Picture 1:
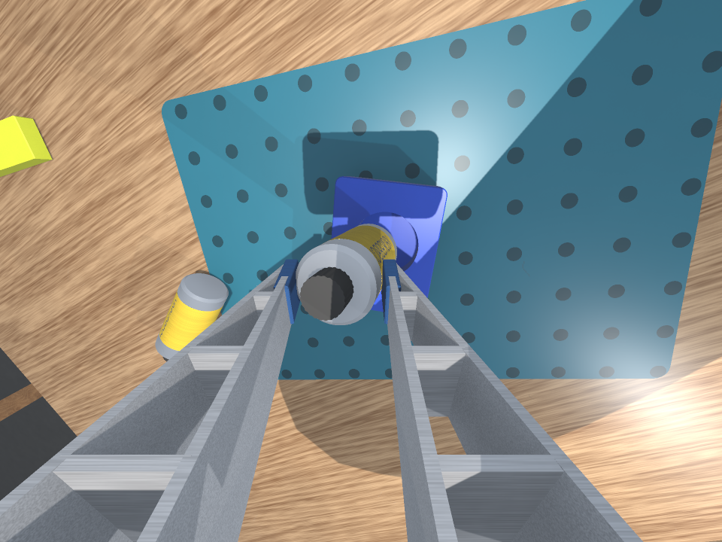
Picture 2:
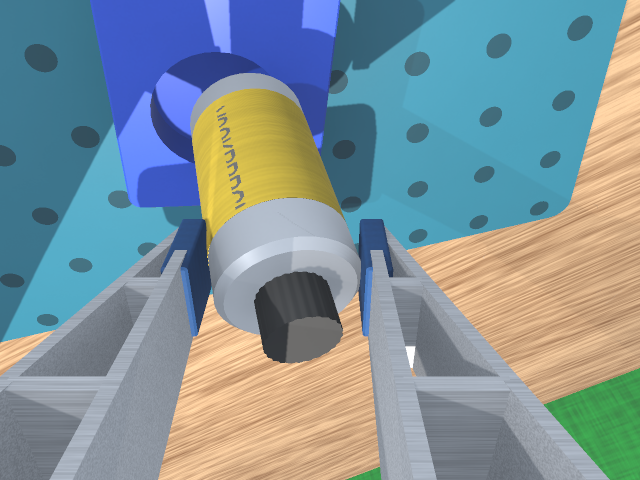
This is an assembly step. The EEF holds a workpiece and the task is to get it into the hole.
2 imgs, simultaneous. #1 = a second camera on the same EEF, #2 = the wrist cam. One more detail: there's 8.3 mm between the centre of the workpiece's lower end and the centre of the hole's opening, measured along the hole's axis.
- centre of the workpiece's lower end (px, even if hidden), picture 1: (369, 251)
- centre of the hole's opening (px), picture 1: (384, 245)
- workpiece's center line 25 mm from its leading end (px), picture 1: (360, 260)
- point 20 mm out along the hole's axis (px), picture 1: (381, 253)
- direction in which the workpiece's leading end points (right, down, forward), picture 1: [0.24, -0.27, 0.93]
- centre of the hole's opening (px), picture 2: (219, 114)
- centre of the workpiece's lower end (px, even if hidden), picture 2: (246, 120)
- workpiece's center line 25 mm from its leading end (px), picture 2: (259, 171)
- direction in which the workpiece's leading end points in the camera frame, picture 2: [-0.24, -0.72, 0.66]
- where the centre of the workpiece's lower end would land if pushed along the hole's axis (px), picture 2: (244, 106)
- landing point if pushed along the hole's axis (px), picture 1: (371, 248)
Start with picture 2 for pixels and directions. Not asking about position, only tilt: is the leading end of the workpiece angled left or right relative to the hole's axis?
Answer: left
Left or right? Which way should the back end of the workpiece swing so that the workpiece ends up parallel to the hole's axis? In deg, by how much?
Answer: 4 deg left
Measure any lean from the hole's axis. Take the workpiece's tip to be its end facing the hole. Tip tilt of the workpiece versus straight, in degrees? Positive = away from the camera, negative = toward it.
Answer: -2°
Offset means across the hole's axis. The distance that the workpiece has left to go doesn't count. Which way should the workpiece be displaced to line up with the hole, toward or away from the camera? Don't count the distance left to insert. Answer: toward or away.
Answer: away
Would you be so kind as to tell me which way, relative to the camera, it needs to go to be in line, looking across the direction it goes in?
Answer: Away from the camera
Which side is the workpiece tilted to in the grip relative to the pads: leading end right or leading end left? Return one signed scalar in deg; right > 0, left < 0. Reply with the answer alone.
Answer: -14
